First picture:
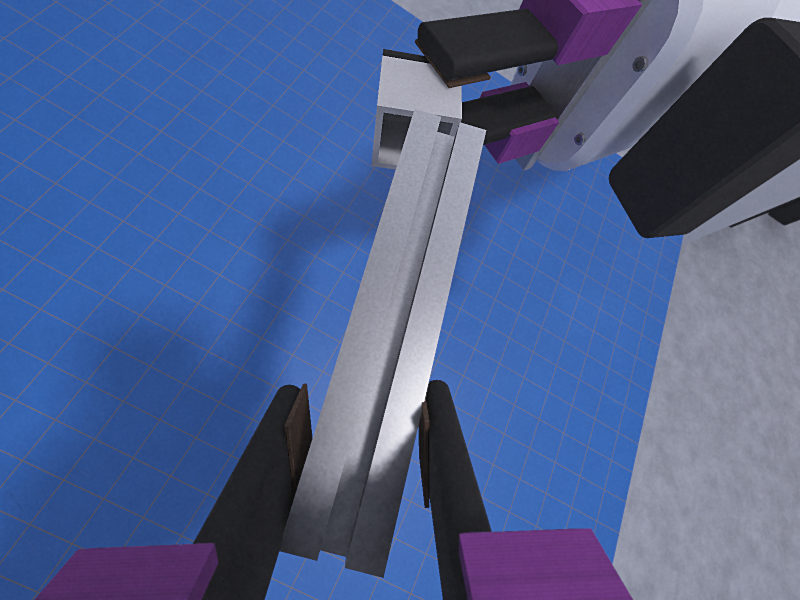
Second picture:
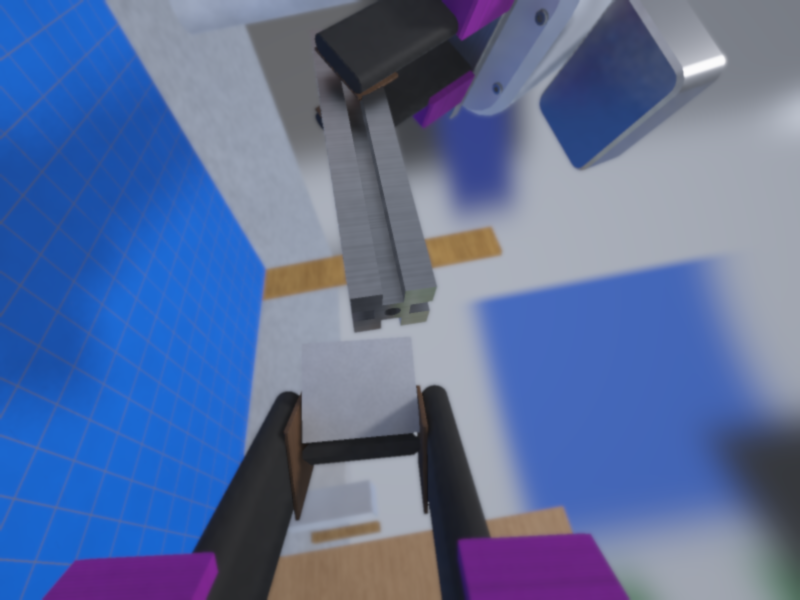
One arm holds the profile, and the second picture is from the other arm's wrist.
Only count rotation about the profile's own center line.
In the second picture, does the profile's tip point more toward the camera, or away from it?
toward

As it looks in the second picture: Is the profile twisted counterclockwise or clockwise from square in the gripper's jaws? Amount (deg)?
counterclockwise, 6°

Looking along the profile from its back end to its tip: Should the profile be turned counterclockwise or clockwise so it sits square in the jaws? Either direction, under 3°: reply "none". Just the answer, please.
counterclockwise
